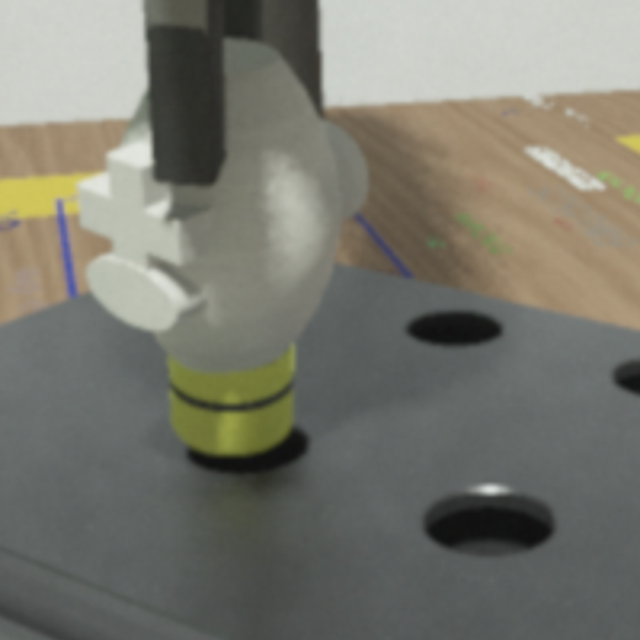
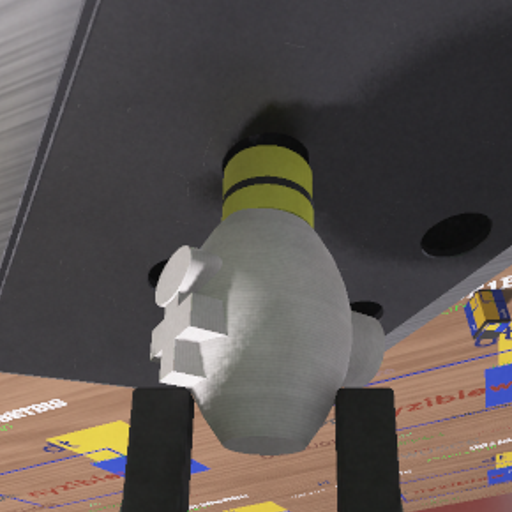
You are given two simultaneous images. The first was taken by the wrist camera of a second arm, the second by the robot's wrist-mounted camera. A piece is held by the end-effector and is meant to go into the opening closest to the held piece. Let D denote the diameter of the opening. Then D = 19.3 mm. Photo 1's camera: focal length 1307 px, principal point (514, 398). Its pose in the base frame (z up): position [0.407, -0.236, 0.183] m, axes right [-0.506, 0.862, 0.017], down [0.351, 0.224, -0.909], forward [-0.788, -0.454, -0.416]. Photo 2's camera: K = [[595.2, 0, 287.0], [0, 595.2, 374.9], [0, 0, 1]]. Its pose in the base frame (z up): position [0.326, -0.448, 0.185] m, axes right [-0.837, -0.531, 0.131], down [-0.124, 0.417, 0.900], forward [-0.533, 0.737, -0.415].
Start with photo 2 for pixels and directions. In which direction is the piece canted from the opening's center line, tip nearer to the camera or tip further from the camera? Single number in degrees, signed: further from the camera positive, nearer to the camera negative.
-4
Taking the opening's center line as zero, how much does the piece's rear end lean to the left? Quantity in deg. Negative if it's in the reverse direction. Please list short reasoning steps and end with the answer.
Tip at (268, 175)
50 mm back along its center line: (265, 394)
If it were straight, that would be at (300, 384)
The difference has a component of 37.0 px to the left
At about 5.44 px/mm, that's 37.0 / 5.44 = 6.8 mm
Its rear end leans asin(6.8 / 50) = 8° that way, so its tip points to the right
Final answer: +8
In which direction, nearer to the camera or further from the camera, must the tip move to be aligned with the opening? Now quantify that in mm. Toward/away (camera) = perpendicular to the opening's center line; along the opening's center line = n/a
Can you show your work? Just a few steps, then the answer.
Photo 2: tip at (268, 175), opening at (266, 168)
Photo 1: tip at (232, 422), opening at (248, 445)
Let g be the gap along the axis, d the offset away from photo 2's camera, and s the offset to the right in photo 2
s ≈ 0.2 mm
In photo 2 it looks 1.4 mm out along the axis: 0.72 g + 0.69 d = 1.4
In photo 1 it looks -2.2 mm across the axis (right is positive): 0.99 d + 0.1 s = -2.2
Solving: g = 4.1 mm, d = -2.2 mm
Final answer: further, 2.2 mm
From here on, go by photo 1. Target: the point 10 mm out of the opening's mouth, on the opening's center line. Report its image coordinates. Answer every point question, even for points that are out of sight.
(244, 388)
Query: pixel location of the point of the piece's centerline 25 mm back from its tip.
(230, 283)
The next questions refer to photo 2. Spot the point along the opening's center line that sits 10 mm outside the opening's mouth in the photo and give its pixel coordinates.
(271, 203)
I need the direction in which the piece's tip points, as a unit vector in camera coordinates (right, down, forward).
[0.00, -0.94, 0.35]
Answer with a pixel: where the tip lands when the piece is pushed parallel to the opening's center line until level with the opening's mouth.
(266, 161)
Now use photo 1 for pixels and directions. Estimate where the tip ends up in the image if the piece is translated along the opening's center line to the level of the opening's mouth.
(234, 445)
